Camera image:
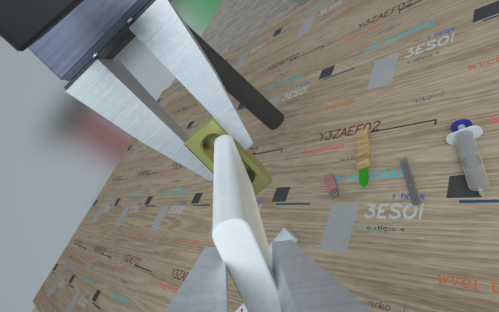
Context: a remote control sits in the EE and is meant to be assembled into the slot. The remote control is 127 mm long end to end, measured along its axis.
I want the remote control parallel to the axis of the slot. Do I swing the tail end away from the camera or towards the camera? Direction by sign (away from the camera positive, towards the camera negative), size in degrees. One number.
0

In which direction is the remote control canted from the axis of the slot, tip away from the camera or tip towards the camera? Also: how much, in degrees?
0°

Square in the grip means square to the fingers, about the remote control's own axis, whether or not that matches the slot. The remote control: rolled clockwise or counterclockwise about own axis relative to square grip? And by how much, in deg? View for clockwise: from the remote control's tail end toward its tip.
counterclockwise, 18°

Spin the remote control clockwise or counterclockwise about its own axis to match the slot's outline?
counterclockwise

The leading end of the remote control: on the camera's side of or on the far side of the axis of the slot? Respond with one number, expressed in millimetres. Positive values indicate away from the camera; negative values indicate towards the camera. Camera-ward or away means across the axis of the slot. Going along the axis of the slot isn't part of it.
-0.3

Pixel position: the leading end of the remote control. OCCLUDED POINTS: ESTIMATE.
[233, 165]

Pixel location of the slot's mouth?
[229, 162]

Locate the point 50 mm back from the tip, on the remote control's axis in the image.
[237, 193]

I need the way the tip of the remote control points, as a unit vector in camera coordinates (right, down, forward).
[-0.09, -0.30, 0.95]

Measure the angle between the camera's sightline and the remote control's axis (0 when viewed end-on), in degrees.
19°

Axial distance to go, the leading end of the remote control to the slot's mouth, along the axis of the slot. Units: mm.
9.4 mm

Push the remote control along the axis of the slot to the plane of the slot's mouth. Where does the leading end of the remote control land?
[233, 161]

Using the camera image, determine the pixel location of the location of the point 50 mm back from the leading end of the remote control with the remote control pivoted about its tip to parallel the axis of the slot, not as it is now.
[237, 193]
